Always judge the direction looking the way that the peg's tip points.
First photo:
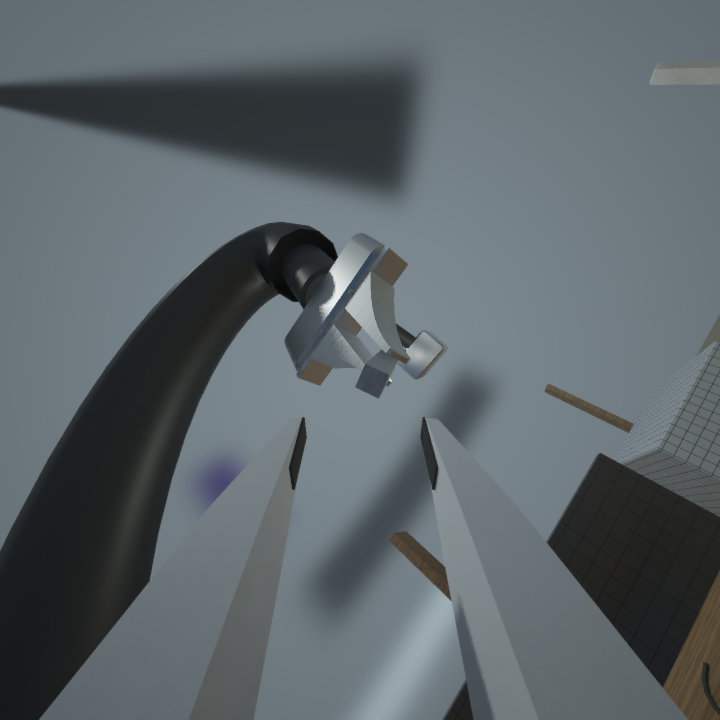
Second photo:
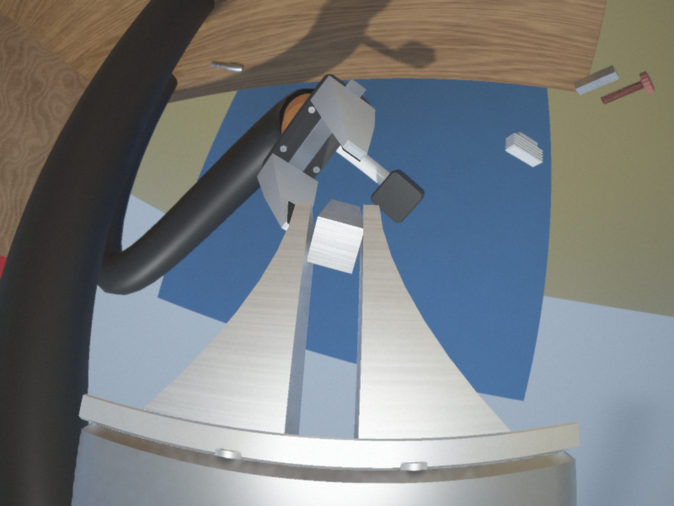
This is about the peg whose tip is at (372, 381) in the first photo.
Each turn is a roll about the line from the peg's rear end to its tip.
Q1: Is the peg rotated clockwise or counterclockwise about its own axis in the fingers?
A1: clockwise
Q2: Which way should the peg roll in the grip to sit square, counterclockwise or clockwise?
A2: counterclockwise
